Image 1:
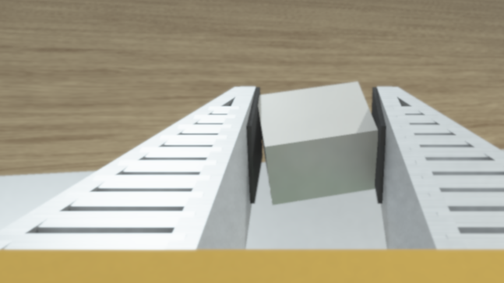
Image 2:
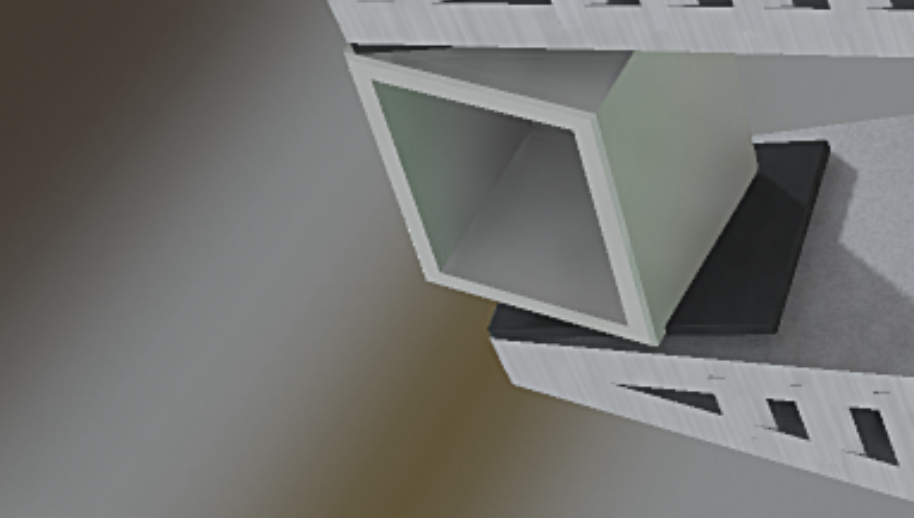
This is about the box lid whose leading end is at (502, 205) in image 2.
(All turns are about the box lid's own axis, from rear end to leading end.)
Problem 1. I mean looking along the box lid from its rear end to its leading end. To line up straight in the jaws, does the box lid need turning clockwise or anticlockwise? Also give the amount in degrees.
10° clockwise
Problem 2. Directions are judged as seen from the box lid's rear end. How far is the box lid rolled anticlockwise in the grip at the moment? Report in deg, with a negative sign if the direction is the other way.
+10
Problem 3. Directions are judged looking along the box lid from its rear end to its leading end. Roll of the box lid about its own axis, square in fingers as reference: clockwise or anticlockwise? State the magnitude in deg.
10° anticlockwise
